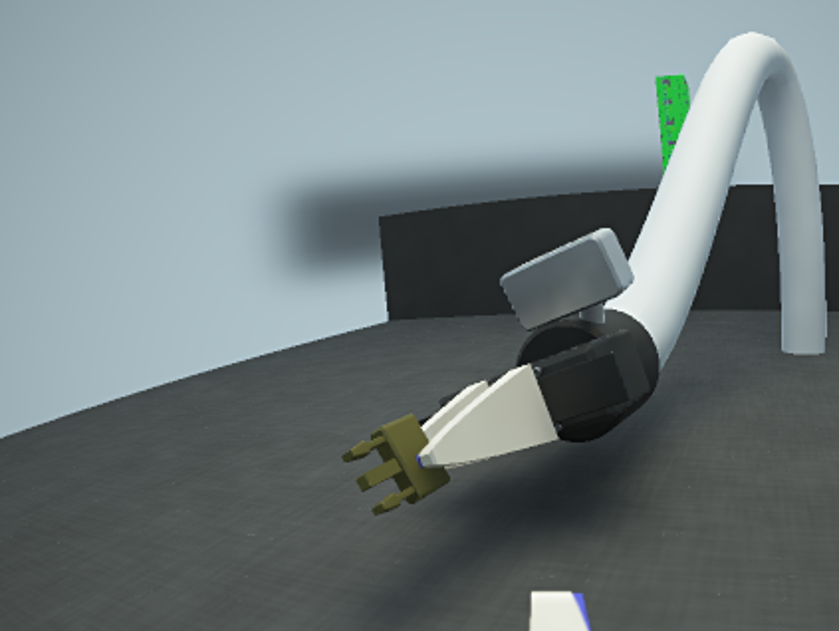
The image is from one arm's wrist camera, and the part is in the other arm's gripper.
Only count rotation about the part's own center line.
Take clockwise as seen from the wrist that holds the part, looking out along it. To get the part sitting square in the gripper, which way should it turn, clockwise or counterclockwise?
counterclockwise
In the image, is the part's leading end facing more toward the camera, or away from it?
toward
